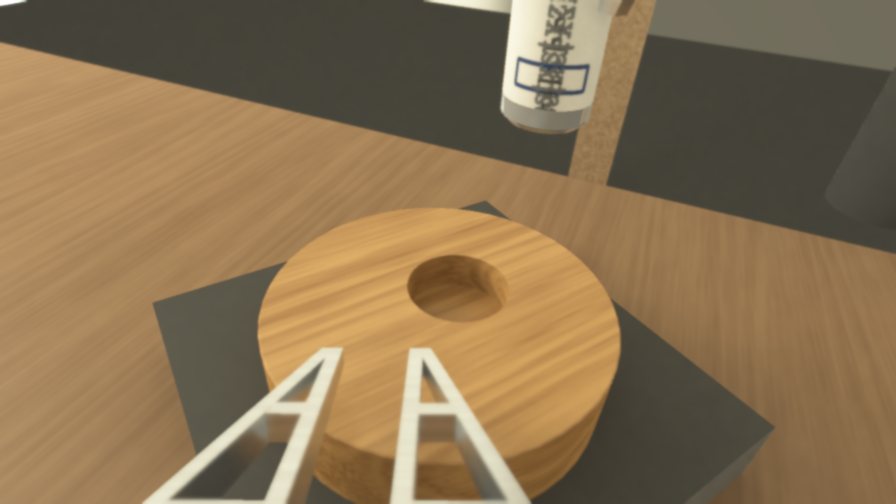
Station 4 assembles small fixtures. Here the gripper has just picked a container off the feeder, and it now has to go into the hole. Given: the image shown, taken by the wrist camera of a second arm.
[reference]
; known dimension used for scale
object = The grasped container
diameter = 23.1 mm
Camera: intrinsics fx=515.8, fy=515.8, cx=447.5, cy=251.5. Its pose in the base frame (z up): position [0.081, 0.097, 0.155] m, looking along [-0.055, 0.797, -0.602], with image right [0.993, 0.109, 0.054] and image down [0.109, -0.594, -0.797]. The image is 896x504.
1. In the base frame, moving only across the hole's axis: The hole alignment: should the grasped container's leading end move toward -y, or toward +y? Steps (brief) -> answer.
Move to the right ≈ -17.7 mm, along [1.00, -0.04, 0.00]
Move away from the viewer ≈ -15.2 mm, along [0.04, 1.00, 0.00]
y: -17.7 × -0.04 + -15.2 × 1.0 = -14.5 mm
Answer: -y
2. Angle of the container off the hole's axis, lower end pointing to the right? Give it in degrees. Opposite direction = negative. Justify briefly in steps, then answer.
Lower end at (543, 118)
20 mm back along its center line: (556, 40)
If it were straight, that would be at (557, 40)
The difference has a component of 0.5 px to the left
At about 4.15 px/mm, that's 0.5 / 4.15 = 0.1 mm
Its rear end leans asin(0.1 / 20) = 0° that way
Answer: 0
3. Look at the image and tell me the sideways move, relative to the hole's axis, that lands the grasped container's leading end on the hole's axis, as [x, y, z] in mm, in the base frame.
[-18.3, -14.5, 0.0]
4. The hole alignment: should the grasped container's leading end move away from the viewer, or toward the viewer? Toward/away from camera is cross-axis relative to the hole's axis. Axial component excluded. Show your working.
Lower end at (543, 118), hole at (458, 286)
Gap along the axis ≈ 49.2 mm
Pushed straight in, it lands at (518, 263)
Its miss has a component of 30.4 px away from the viewer
Scale that way ≈ 2.01 px/mm
Offset = 30.4 / 2.01 = 15.1 mm
Answer: toward
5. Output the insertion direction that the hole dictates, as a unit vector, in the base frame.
[0.00, 0.00, -1.00]
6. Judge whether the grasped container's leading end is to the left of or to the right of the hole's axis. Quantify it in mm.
17.7 mm right
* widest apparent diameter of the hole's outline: 102 px
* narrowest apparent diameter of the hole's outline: 67 px
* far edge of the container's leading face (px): (543, 105)
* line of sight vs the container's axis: 68°
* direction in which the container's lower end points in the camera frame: [-0.05, 0.80, 0.60]
